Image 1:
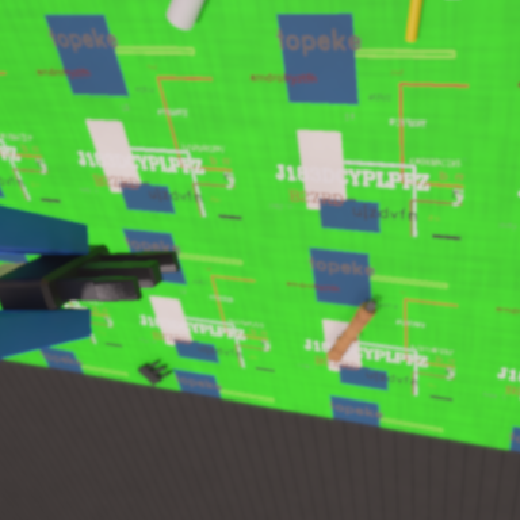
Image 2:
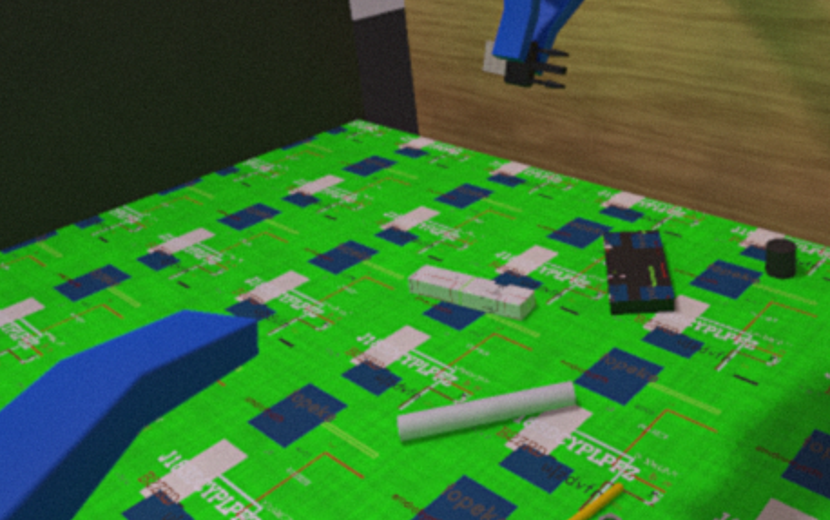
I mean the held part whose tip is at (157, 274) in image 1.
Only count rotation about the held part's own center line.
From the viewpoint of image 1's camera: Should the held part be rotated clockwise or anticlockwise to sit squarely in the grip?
Clockwise
